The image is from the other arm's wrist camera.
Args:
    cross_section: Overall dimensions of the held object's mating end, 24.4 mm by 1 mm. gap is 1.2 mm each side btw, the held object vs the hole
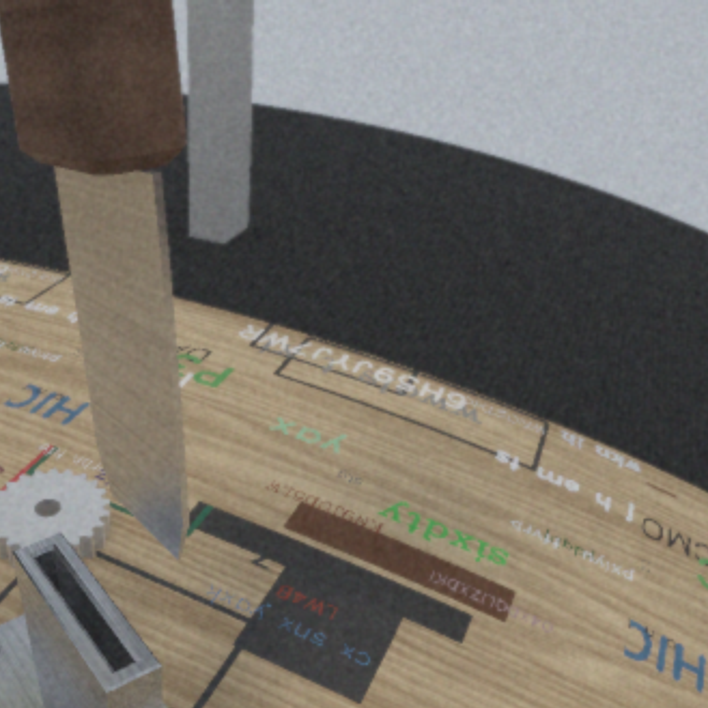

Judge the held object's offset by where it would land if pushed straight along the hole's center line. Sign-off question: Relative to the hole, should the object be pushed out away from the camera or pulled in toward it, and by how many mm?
In toward the camera, 4.8 mm
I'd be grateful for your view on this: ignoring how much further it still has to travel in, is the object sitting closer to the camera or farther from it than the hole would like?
farther
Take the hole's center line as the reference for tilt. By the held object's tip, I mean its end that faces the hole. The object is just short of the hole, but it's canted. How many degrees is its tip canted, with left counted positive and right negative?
-4°
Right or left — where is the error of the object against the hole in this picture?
Right
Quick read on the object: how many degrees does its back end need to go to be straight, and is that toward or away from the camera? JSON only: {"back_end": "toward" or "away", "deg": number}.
{"back_end": "toward", "deg": 6}
